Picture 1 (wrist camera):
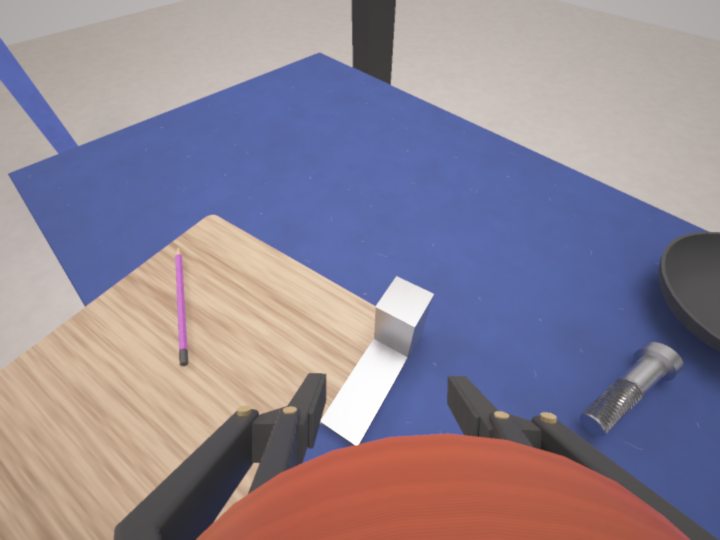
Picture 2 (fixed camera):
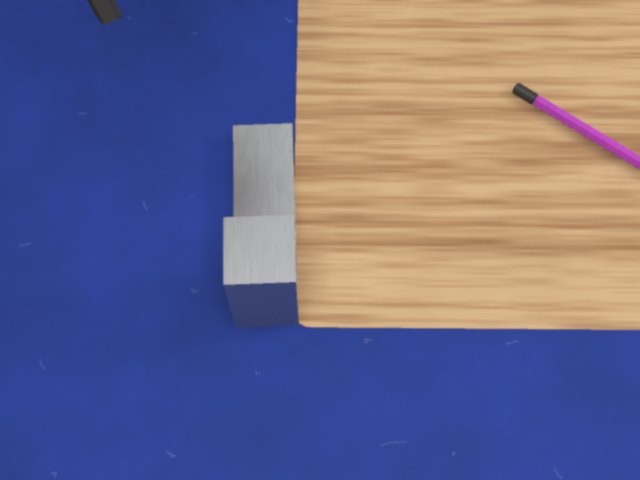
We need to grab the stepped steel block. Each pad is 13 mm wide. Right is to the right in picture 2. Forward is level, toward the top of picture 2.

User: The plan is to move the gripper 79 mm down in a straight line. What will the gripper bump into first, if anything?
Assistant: Nothing
